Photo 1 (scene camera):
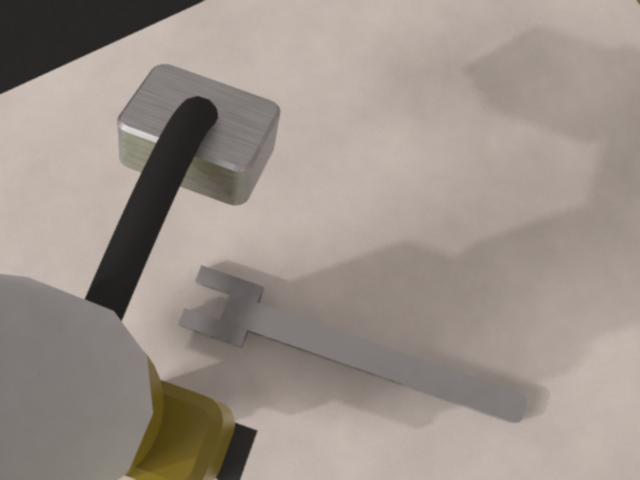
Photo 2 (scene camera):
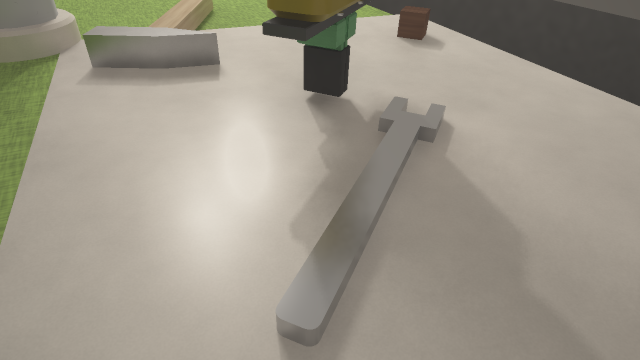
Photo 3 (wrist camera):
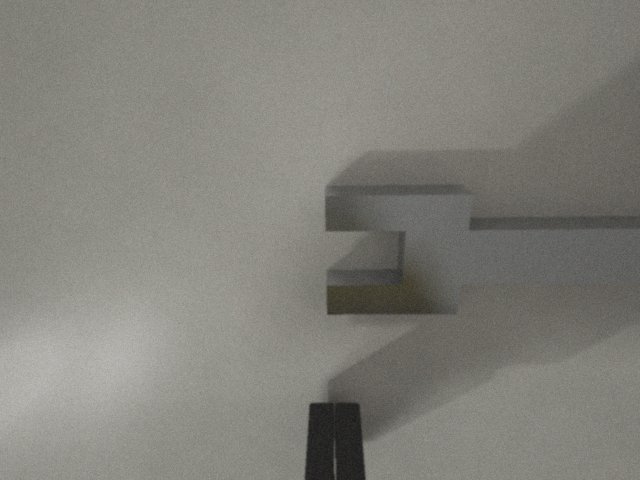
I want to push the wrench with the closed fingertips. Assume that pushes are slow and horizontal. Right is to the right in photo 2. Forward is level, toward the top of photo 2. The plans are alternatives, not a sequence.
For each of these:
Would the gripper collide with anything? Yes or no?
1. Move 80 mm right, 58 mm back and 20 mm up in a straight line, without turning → No
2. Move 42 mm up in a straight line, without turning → No
